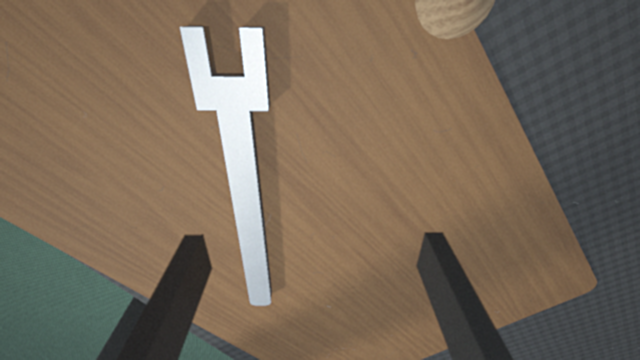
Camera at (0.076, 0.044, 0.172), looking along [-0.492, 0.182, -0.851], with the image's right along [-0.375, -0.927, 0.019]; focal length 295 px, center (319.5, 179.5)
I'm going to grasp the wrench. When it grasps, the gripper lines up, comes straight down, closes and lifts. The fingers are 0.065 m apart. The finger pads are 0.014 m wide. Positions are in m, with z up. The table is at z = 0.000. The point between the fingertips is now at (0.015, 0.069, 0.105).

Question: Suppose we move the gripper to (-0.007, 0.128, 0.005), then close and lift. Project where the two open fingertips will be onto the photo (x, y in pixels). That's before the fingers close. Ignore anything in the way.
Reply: (197, 187) and (294, 186)

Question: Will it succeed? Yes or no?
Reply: Yes
